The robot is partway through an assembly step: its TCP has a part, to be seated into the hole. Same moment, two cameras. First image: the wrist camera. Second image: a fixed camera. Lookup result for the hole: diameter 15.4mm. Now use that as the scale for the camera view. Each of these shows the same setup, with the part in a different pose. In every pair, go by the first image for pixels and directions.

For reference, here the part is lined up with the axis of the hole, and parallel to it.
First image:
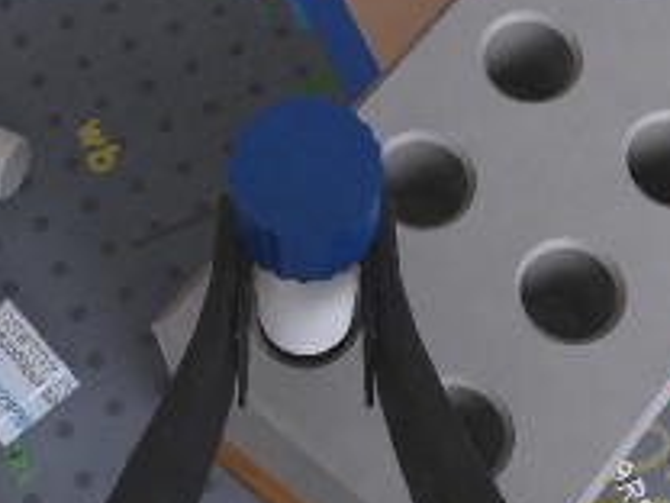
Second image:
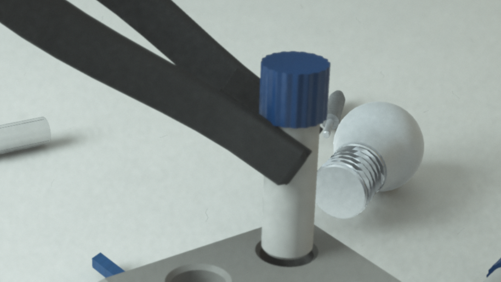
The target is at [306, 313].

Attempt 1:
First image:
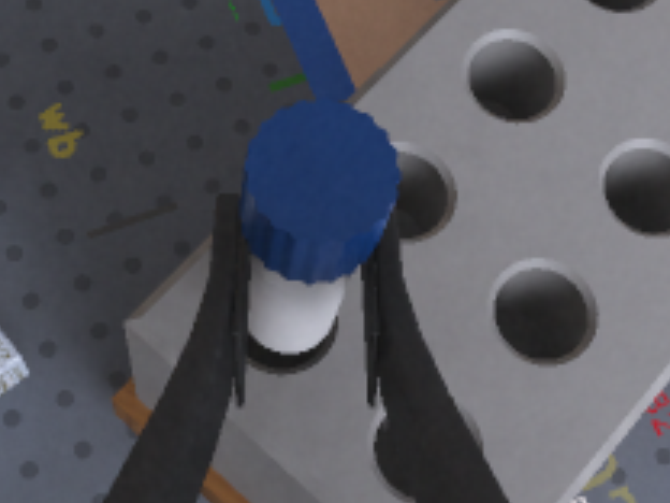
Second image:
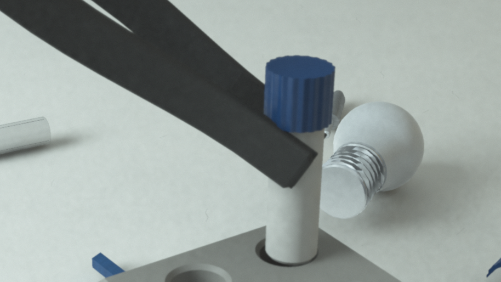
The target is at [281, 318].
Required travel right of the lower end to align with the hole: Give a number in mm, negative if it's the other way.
-0.7
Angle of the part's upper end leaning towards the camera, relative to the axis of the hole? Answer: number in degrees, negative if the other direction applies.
0
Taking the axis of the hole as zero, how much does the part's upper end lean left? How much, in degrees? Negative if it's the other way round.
0
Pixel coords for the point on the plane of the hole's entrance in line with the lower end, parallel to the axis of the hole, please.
[288, 310]

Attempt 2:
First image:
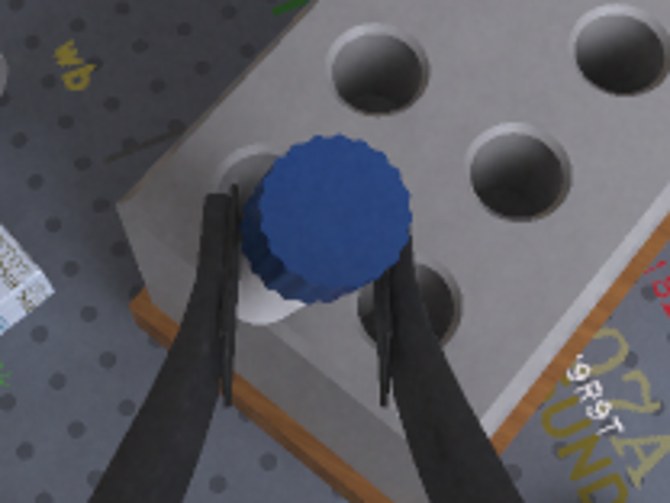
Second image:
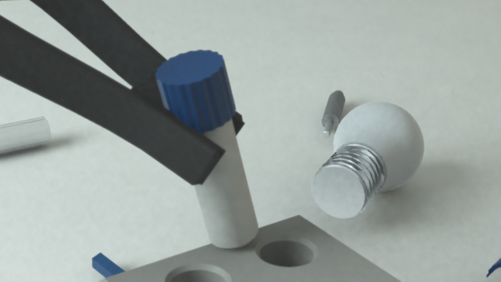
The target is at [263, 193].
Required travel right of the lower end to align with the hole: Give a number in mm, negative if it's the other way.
2.1
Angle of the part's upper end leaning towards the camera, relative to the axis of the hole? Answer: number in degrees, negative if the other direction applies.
12
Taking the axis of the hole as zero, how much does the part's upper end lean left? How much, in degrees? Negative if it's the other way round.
-10
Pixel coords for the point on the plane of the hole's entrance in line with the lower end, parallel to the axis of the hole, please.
[259, 283]

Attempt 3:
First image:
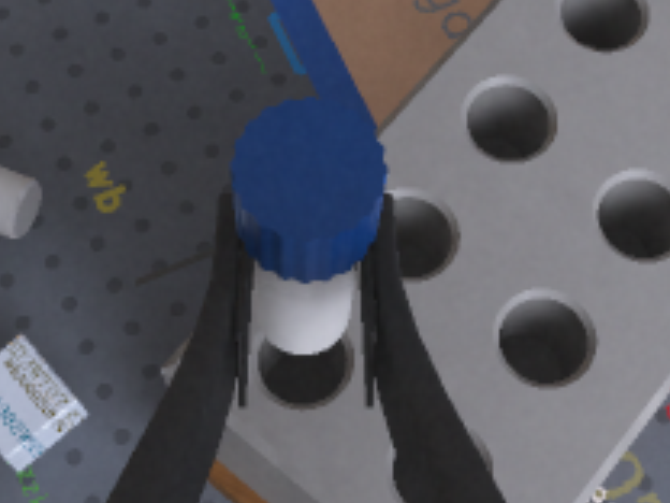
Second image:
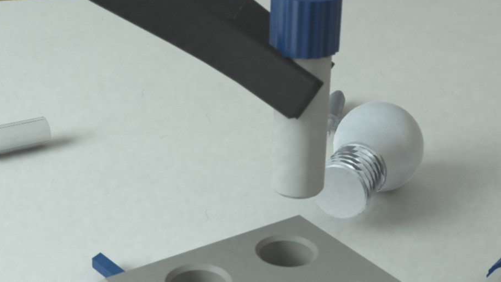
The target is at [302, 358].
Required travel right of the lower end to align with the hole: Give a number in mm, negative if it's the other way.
0.0
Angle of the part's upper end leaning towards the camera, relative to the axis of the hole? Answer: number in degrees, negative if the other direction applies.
0
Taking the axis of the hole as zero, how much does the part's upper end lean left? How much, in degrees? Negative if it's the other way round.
0
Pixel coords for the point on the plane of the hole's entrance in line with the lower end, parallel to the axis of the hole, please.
[302, 346]

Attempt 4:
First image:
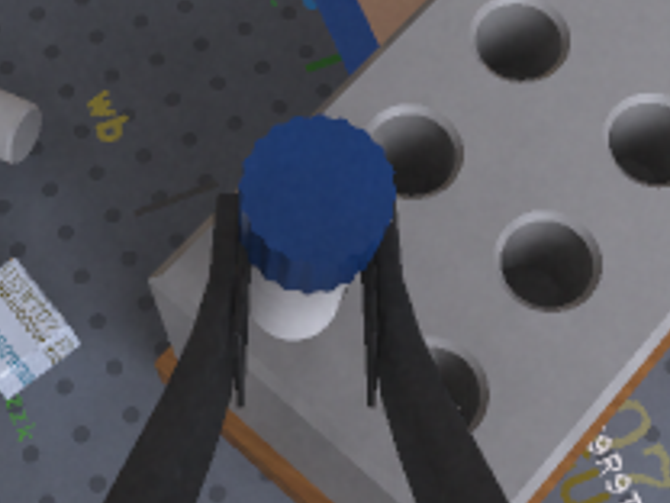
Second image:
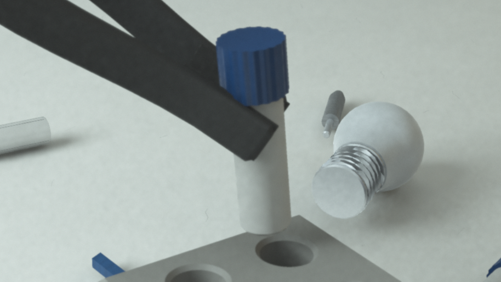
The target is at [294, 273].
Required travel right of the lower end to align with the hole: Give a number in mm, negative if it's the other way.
0.5
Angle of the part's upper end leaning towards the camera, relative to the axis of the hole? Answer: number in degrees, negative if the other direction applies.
5
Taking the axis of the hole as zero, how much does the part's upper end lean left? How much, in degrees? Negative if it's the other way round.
-3
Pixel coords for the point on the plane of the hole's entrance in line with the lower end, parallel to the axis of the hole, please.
[293, 310]
